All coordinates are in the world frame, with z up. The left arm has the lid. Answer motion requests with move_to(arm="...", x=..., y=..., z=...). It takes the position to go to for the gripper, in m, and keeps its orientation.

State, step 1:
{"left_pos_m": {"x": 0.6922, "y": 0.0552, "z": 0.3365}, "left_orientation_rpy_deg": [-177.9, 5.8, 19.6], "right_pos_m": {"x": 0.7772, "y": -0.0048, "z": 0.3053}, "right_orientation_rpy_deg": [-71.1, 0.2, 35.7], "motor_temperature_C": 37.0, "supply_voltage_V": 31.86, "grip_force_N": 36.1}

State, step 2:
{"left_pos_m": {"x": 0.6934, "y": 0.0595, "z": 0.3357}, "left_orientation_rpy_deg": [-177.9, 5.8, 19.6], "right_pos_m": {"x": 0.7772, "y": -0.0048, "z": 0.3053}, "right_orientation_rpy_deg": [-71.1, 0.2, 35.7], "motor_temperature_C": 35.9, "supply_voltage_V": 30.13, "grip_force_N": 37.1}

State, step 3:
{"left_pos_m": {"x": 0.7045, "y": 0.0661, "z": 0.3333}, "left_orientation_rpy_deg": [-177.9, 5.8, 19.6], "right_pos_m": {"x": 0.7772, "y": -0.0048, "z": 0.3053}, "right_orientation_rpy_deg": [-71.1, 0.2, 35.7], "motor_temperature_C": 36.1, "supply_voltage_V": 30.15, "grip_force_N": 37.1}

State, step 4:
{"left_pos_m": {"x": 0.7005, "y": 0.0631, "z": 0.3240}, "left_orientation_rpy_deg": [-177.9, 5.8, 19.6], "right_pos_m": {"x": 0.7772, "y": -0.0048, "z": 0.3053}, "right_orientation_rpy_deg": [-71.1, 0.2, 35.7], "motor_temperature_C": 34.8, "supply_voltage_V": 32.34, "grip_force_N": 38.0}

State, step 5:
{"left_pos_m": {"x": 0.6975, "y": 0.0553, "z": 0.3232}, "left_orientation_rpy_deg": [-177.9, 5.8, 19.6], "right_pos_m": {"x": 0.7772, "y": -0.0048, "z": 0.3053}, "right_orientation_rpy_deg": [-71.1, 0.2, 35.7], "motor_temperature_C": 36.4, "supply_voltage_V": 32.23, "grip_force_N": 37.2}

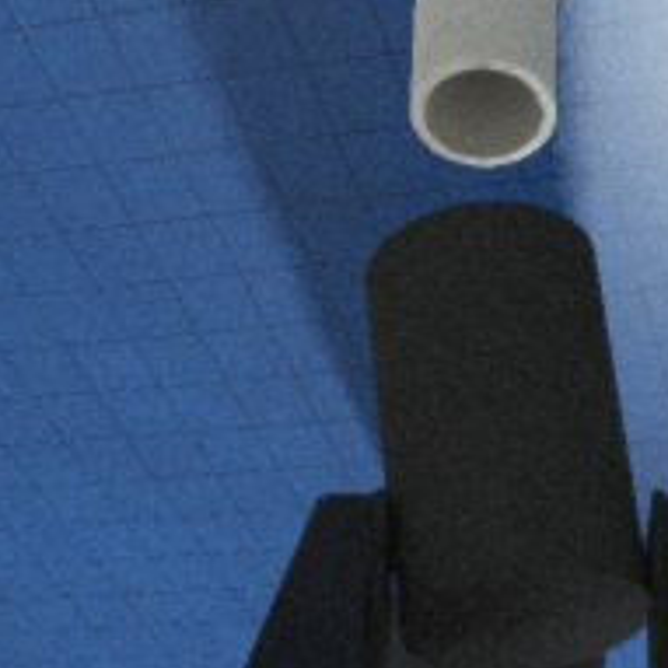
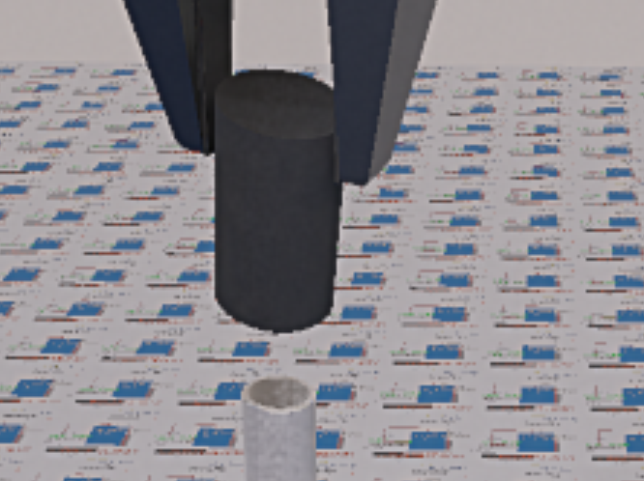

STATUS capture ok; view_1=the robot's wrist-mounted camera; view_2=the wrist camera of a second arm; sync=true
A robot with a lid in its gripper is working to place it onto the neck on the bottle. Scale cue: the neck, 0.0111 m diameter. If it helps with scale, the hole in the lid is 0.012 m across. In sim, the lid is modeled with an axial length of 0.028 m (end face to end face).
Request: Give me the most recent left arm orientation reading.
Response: [-177.9, 5.8, 19.6]
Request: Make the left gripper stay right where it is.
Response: move_to(arm="left", x=0.6975, y=0.0553, z=0.3232)
